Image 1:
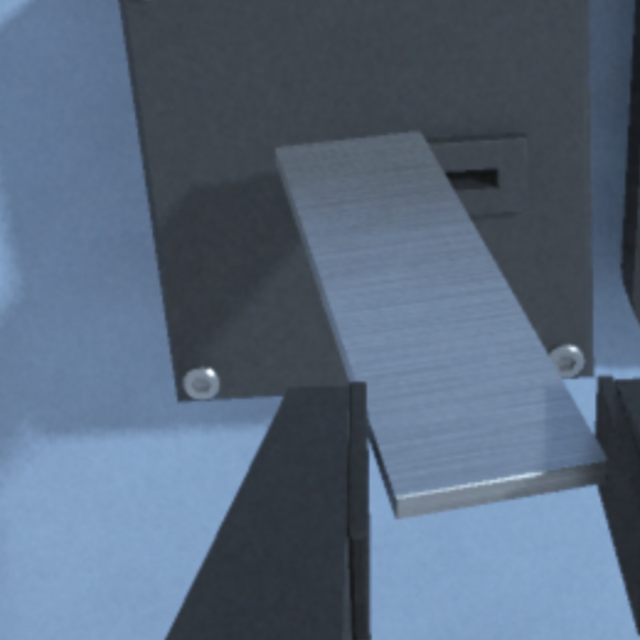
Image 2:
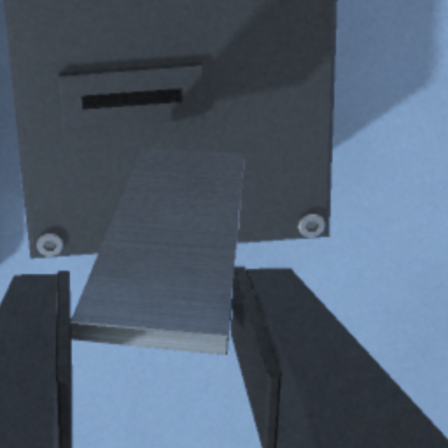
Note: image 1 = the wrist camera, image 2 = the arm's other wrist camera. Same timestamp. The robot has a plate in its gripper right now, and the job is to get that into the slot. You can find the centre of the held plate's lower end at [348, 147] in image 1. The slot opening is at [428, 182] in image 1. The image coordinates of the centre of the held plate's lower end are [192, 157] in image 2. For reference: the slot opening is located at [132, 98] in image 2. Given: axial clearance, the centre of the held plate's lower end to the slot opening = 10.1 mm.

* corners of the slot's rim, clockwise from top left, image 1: [357, 177], [498, 168], [499, 187], [359, 196]
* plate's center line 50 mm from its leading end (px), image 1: [430, 328]
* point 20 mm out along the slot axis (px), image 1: [433, 234]
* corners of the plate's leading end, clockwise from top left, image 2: [141, 148], [244, 153], [243, 166], [141, 161]
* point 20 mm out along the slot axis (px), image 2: [139, 134]
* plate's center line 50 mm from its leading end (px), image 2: [169, 251]
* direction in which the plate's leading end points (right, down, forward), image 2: [0.21, -0.26, 0.94]
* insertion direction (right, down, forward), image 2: [-0.02, -0.36, 0.93]
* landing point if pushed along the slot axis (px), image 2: [186, 139]
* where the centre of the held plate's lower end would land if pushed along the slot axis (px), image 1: [349, 125]
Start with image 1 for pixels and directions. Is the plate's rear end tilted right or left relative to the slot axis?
right
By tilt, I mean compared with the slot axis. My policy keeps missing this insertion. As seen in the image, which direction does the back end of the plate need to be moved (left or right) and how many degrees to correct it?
Left, 12.8 degrees
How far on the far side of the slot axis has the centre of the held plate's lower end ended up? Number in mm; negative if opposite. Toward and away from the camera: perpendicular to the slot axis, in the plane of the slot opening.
-11
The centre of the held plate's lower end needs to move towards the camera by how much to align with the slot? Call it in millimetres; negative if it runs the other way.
-11
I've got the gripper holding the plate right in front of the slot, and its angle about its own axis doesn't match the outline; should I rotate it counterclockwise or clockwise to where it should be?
Rotate it 2.7° counterclockwise.
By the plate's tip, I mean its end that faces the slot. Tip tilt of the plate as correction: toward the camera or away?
As correction, the tip should be tilted 6.2° away from the camera.
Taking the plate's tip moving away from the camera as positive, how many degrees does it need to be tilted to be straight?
6.2°
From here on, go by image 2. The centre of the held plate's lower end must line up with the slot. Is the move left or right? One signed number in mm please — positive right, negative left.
-10
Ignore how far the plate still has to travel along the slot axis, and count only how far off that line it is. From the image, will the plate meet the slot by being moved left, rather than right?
Yes
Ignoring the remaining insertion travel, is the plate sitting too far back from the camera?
Yes.
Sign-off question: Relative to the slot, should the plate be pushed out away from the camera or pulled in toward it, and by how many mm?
In toward the camera, 14 mm
